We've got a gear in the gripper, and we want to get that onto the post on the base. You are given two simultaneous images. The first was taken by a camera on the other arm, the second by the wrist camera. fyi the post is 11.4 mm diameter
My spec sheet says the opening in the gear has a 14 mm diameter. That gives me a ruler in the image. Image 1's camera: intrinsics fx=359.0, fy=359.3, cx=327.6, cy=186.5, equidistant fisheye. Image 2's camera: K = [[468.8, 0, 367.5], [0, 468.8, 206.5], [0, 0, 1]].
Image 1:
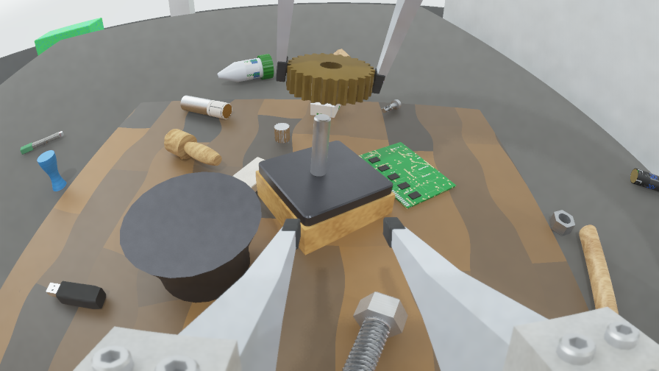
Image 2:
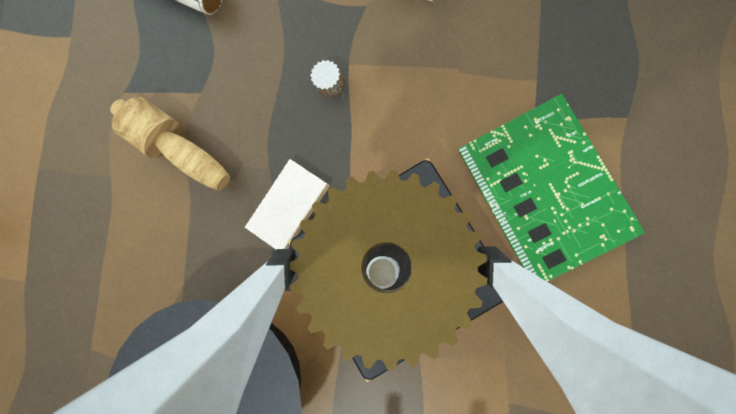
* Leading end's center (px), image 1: [329, 88]
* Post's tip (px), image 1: [322, 117]
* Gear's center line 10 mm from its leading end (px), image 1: [330, 73]
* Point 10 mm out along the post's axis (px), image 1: [323, 103]
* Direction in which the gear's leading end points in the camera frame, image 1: [-0.08, 0.80, 0.60]
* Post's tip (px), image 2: [382, 272]
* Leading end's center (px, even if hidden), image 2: [388, 266]
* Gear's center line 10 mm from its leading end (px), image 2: [387, 267]
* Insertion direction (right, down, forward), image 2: [0.08, 0.11, 0.99]
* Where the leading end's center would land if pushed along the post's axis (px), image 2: [390, 266]
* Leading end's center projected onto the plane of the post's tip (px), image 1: [326, 115]
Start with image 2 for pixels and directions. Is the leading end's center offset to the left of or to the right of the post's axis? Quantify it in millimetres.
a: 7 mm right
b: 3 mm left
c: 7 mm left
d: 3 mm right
d
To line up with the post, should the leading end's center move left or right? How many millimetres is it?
3 mm left
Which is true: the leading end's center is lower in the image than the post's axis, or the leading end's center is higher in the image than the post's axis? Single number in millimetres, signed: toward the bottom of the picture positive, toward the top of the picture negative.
-2
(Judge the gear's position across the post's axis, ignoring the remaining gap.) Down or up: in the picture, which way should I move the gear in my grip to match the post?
down
